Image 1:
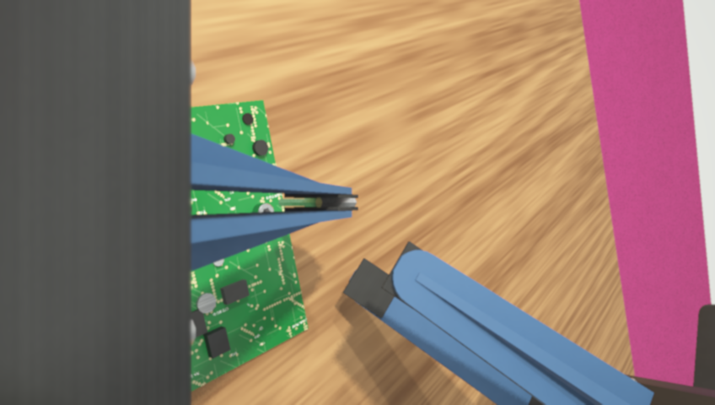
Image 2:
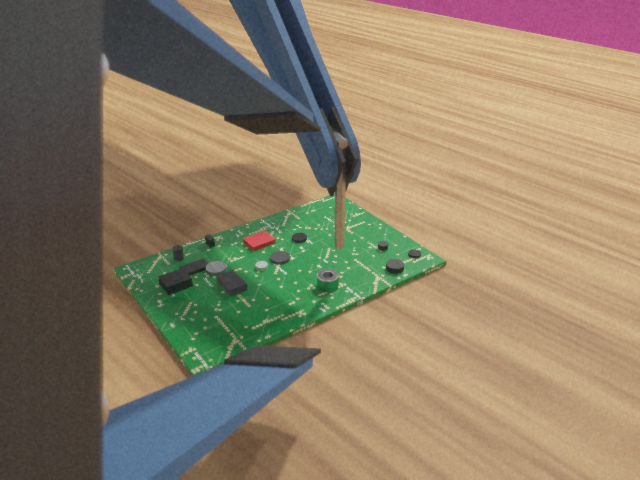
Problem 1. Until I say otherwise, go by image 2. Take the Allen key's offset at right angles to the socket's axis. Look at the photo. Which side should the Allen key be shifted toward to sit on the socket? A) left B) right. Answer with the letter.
A

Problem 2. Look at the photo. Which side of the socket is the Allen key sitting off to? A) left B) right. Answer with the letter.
B

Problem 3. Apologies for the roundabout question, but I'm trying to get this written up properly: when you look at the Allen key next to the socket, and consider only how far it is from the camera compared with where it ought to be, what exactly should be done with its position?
Move it closer to the camera

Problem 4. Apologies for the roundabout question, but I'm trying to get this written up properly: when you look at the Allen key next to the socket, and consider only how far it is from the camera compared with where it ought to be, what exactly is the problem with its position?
It's too far from the camera

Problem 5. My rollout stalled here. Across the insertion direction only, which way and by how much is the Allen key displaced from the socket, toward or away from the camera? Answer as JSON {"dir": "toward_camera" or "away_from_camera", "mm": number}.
{"dir": "away_from_camera", "mm": 1.7}
